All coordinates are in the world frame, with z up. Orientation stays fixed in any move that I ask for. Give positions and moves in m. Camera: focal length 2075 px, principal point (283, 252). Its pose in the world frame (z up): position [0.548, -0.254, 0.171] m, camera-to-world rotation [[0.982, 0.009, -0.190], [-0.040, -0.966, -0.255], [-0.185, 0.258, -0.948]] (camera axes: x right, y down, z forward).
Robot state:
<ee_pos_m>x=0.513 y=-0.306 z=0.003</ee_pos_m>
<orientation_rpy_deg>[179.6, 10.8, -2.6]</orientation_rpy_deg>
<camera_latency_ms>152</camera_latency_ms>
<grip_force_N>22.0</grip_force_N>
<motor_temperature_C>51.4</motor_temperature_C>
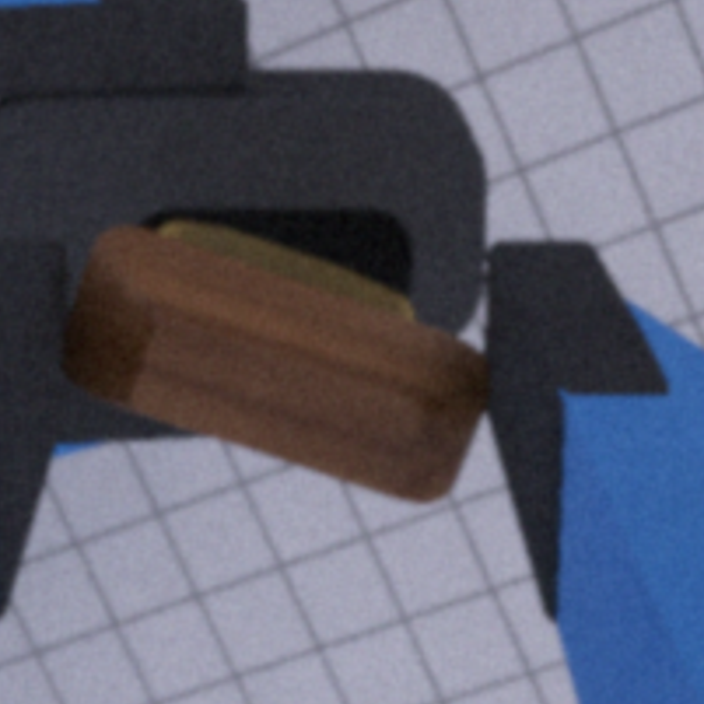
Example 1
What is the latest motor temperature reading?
51.4 C
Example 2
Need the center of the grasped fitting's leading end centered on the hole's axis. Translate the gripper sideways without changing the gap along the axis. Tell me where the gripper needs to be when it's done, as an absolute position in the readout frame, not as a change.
x=0.513 y=-0.306 z=0.003
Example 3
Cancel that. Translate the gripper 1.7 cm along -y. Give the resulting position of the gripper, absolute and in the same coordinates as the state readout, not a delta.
x=0.513 y=-0.323 z=0.003
